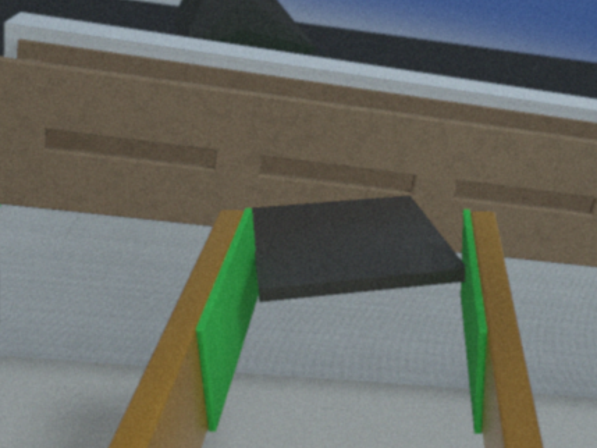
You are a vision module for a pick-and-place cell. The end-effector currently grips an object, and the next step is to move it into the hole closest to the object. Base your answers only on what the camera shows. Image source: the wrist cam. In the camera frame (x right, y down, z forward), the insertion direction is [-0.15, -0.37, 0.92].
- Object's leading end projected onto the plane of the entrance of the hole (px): (326, 180)
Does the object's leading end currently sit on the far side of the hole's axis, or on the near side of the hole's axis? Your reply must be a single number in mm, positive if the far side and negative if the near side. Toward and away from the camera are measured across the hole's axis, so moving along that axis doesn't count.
+0.5
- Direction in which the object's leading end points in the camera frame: [-0.20, -0.26, 0.94]
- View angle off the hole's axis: 21°
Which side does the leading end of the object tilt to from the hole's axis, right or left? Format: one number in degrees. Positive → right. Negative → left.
-4
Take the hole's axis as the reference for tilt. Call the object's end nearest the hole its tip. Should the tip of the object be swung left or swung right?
It should be swung right.
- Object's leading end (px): (331, 207)
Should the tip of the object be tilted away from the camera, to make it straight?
No
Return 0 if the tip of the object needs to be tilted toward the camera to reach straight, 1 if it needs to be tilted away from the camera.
0
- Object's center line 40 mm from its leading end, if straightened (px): (352, 309)
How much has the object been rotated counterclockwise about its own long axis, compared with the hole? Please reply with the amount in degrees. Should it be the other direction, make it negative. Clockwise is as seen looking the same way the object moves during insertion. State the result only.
+11
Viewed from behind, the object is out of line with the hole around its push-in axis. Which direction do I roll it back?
Clockwise
